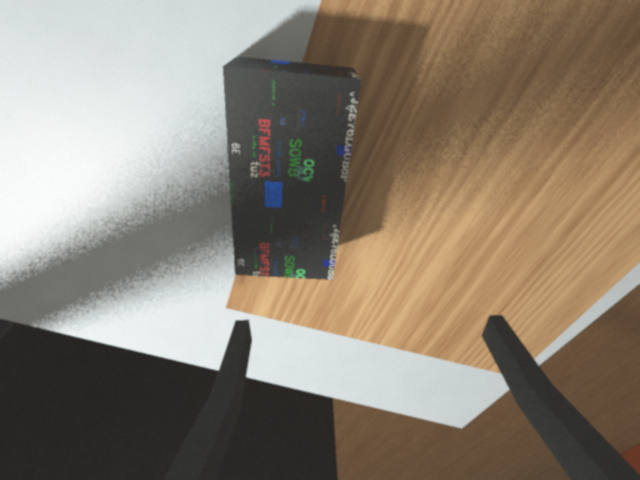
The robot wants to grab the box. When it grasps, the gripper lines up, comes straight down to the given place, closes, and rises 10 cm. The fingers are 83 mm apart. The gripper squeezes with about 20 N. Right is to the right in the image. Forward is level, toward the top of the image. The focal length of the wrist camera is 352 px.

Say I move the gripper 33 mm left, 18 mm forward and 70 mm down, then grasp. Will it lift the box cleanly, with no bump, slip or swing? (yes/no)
no

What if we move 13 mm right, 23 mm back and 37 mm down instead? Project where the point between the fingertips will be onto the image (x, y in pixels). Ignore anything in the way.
[381, 301]

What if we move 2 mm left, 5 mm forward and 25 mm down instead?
[355, 272]
